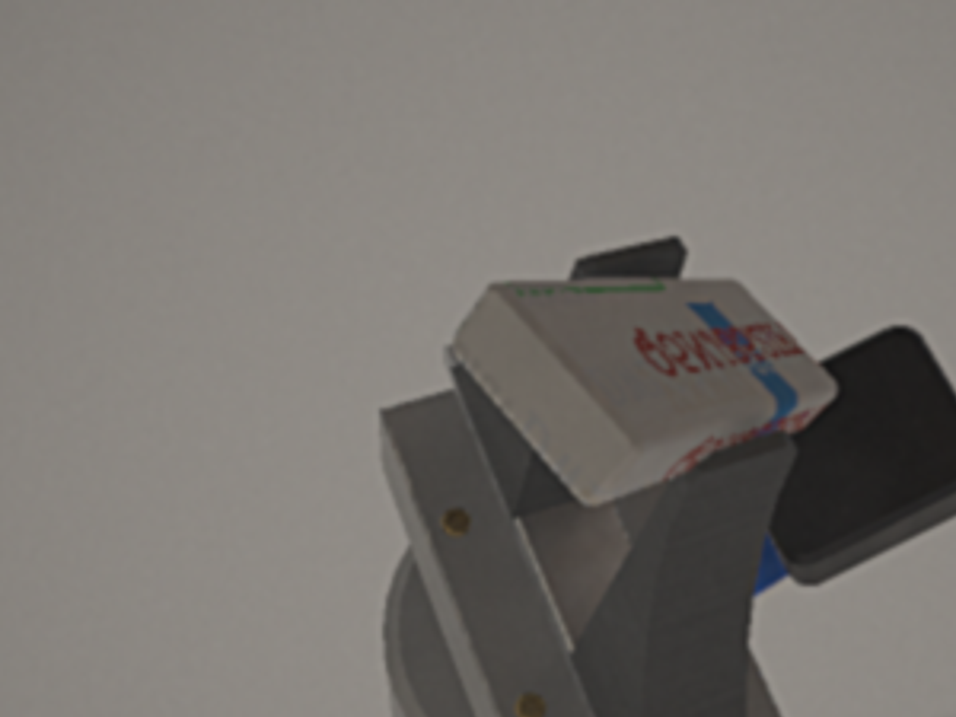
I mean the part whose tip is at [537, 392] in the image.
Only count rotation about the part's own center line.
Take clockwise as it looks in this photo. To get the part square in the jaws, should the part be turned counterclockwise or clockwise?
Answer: clockwise
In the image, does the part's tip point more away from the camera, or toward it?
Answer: toward
